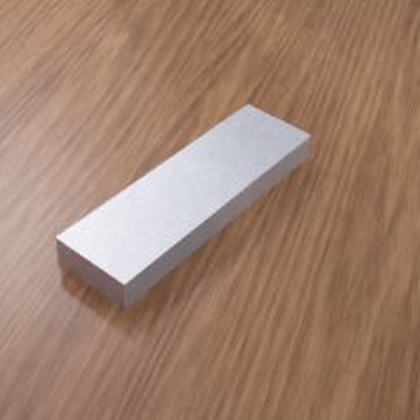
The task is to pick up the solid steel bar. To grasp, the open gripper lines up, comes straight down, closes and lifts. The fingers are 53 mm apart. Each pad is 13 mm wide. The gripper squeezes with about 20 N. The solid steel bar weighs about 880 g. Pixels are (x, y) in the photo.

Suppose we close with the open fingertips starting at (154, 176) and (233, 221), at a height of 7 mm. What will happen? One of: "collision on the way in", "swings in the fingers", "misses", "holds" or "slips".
holds
